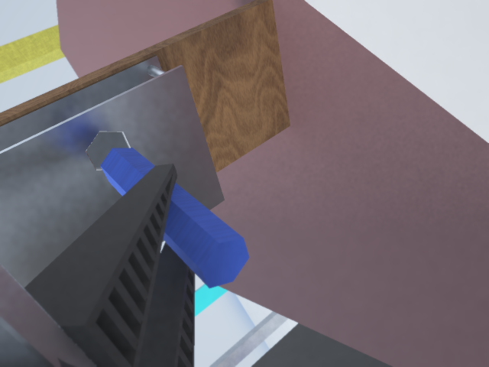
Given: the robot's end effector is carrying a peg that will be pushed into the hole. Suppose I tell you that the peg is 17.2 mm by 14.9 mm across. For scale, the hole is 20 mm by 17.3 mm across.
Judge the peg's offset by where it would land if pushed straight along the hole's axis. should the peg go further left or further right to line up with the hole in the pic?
further right
